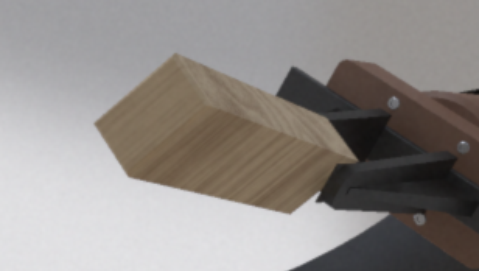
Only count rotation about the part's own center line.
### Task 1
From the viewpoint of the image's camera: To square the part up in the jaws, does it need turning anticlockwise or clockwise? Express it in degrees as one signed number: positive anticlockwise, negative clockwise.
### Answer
+19
